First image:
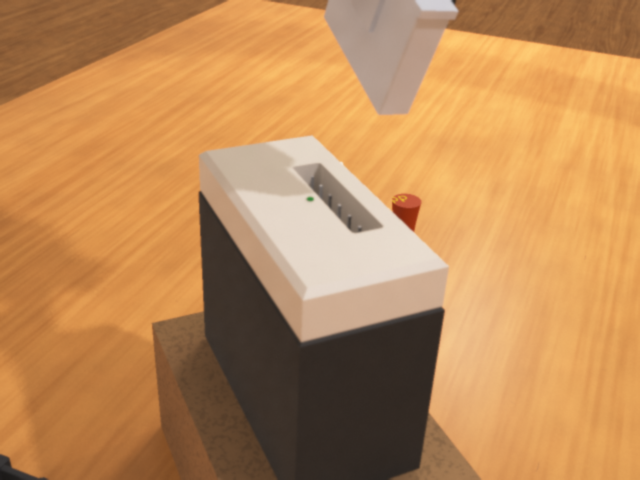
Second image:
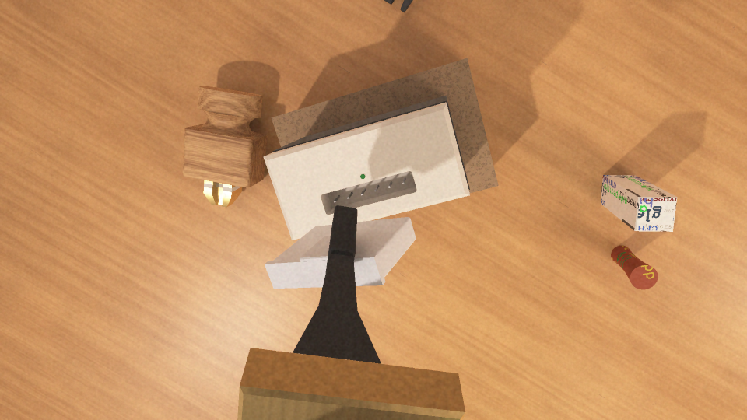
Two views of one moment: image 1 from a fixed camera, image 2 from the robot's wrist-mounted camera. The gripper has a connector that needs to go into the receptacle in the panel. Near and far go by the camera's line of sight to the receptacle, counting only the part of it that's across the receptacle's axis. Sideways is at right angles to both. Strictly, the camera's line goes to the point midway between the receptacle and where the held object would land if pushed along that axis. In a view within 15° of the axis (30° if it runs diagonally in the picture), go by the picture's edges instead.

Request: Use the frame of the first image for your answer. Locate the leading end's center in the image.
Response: x=363, y=63
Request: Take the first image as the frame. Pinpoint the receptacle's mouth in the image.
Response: x=335, y=195
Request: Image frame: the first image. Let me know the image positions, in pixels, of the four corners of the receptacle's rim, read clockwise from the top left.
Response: x=291, y=166, x=320, y=162, x=385, y=227, x=352, y=234
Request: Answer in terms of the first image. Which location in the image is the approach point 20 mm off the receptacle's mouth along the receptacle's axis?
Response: x=339, y=126
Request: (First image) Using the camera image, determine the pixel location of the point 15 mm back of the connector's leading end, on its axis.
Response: x=382, y=12
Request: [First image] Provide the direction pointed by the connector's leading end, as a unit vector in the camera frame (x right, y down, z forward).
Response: [-0.25, 0.64, 0.73]
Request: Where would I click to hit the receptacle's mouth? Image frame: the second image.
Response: x=368, y=193
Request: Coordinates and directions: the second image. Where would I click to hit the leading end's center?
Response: x=363, y=232
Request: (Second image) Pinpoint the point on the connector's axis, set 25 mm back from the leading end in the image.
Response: x=327, y=267
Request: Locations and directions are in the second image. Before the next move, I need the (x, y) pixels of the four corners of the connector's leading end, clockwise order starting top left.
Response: x=314, y=226, x=410, y=216, x=416, y=239, x=321, y=247
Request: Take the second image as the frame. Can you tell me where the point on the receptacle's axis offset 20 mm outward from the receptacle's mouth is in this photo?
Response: x=360, y=205
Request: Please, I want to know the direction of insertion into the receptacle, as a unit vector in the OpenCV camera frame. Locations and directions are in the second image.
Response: [0.13, -0.25, 0.96]
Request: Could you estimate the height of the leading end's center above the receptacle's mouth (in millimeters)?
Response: 36 mm
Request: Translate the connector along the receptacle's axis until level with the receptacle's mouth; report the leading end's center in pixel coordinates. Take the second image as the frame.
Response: x=375, y=207
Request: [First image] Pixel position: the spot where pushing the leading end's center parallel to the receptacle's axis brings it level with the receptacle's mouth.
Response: x=354, y=189
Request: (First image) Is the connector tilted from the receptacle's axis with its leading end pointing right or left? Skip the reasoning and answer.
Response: Left
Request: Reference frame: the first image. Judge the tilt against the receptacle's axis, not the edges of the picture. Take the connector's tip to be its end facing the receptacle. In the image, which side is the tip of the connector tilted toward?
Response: Left
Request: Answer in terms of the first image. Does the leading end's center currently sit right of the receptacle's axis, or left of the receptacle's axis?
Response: Right
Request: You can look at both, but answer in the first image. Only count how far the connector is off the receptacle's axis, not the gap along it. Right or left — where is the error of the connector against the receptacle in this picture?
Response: Right
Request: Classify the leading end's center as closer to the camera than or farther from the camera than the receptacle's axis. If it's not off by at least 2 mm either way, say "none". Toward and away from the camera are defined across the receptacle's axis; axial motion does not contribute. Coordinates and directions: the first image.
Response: Farther
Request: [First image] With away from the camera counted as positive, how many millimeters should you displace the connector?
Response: -4 mm
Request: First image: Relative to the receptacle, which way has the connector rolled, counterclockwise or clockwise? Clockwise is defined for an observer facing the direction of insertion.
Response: Clockwise
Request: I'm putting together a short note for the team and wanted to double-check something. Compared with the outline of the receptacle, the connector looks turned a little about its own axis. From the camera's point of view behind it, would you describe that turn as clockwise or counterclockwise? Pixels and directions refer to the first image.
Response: Clockwise
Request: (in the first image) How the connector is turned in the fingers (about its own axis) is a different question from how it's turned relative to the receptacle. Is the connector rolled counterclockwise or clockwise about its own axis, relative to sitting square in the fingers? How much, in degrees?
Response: Counterclockwise, 29 deg
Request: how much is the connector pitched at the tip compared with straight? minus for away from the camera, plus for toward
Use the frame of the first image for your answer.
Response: -16°
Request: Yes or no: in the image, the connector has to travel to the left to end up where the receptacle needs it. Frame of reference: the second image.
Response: Yes
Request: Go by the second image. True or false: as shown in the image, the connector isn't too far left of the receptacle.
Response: True
